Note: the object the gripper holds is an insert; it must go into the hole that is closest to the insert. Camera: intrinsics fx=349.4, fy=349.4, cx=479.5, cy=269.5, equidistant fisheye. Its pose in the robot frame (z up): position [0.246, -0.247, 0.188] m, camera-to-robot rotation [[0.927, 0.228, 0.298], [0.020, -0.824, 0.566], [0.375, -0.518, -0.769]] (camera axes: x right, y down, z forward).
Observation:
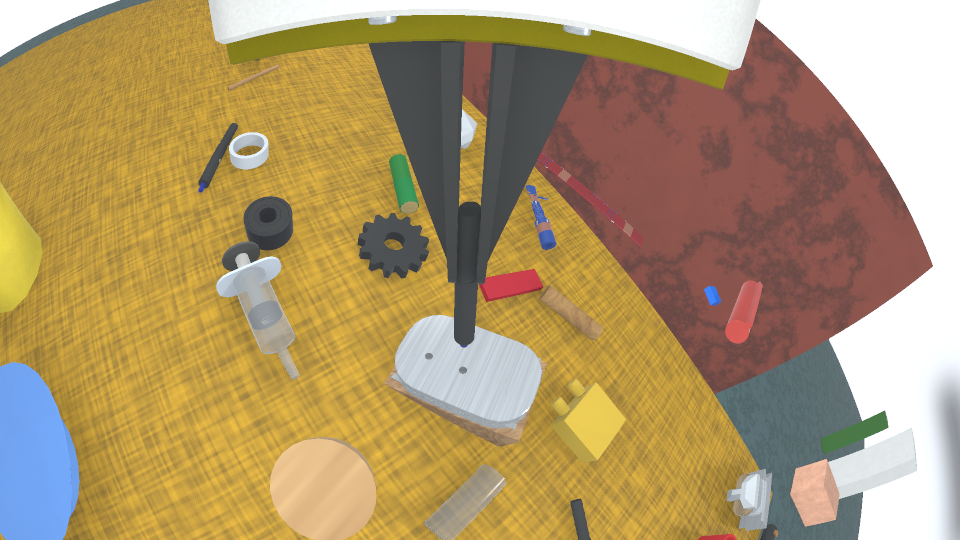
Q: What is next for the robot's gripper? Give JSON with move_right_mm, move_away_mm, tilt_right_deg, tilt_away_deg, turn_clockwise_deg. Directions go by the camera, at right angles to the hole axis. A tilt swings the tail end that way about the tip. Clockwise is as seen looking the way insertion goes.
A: {"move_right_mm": 0.0, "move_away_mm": 0.0, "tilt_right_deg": 0, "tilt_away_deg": 0, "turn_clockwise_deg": 0}
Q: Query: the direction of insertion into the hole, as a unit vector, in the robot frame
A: [0.32, -0.13, -0.94]
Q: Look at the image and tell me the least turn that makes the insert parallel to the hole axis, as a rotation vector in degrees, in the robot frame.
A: [0, 0, 0]
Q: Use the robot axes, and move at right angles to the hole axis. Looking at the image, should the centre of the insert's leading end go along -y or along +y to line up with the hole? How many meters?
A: 0.000 m
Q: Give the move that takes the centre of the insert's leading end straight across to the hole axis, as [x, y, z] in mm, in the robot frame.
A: [0.0, 0.0, 0.0]
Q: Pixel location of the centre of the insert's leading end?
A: [463, 344]
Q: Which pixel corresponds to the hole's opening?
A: [462, 370]
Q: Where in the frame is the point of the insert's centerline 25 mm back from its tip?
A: [465, 312]
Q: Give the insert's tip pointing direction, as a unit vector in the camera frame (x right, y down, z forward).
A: [-0.06, 0.67, 0.74]
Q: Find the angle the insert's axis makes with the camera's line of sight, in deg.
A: 30 deg
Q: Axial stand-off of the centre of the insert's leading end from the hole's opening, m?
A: 0.027 m
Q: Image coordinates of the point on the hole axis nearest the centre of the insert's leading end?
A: [463, 344]
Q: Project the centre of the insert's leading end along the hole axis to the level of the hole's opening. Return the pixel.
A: [462, 370]
